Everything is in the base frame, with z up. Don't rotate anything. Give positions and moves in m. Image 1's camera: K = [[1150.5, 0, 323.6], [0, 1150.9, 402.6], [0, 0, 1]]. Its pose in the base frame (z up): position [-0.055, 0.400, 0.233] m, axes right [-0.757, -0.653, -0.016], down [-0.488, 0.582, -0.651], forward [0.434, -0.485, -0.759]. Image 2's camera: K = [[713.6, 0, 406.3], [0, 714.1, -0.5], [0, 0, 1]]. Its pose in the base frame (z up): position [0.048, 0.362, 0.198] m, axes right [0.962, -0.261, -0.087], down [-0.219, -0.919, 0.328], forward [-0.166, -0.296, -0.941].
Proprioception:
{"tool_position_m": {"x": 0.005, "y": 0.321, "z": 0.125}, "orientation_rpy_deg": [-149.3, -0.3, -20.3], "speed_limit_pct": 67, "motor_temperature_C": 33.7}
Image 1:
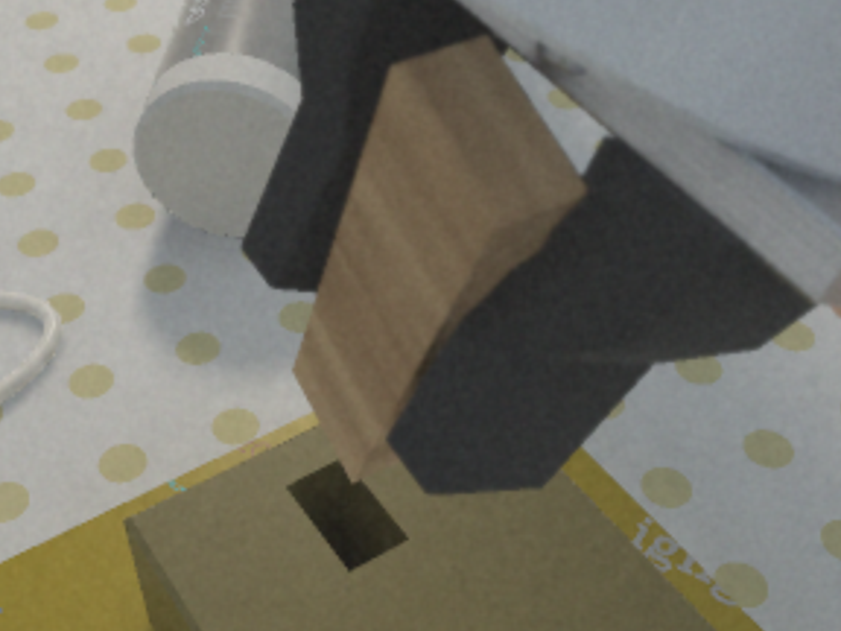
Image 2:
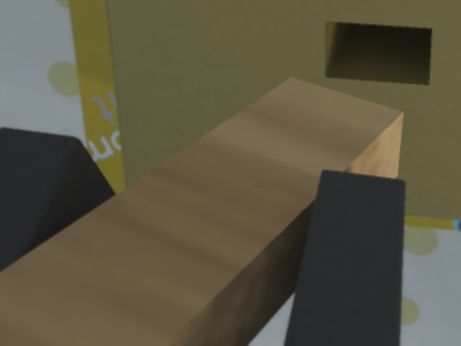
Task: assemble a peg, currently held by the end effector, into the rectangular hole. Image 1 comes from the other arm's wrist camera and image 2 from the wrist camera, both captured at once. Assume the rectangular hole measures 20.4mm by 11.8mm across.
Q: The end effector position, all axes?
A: {"x": 0.005, "y": 0.321, "z": 0.125}
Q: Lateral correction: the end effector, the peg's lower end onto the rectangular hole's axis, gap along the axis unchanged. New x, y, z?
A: {"x": 0.006, "y": 0.321, "z": 0.125}
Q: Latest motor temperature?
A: 33.7 C
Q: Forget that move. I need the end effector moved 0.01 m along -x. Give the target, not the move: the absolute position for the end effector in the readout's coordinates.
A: {"x": -0.005, "y": 0.321, "z": 0.125}
